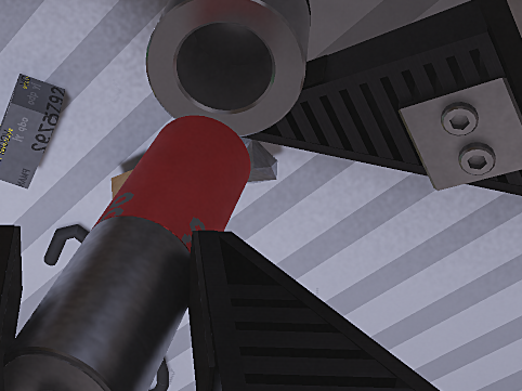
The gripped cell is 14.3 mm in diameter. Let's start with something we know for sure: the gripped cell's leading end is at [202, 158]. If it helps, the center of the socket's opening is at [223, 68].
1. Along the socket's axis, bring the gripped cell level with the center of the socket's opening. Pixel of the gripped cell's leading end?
[219, 97]
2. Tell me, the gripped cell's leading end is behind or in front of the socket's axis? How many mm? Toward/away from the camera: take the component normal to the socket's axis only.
Behind, 5.1 mm
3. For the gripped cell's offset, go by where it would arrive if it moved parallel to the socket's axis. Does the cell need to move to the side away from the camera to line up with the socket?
No
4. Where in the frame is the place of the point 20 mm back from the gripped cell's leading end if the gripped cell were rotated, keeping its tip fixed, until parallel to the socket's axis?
[179, 240]
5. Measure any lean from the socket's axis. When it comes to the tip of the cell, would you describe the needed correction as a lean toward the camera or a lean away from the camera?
Away
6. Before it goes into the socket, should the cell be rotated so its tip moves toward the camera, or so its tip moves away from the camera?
It should be rotated so its tip moves away from the camera.
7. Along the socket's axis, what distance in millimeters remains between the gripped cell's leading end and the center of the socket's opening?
19.8 mm
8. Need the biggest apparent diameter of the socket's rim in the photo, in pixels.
97 px
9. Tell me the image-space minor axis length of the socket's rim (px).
87 px
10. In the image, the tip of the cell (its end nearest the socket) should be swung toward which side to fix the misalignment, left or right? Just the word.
left
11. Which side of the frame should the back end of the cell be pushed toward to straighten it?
Right
